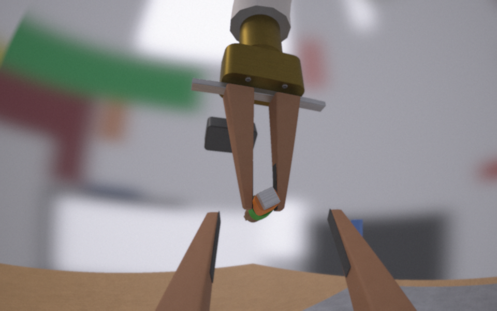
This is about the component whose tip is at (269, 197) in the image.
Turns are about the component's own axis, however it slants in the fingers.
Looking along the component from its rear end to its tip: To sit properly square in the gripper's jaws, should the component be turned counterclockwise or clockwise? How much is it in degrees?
27° counterclockwise
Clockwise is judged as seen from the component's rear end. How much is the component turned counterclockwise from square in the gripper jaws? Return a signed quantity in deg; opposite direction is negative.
-27
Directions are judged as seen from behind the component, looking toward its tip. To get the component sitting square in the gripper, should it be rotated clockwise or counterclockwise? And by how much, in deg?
27° counterclockwise
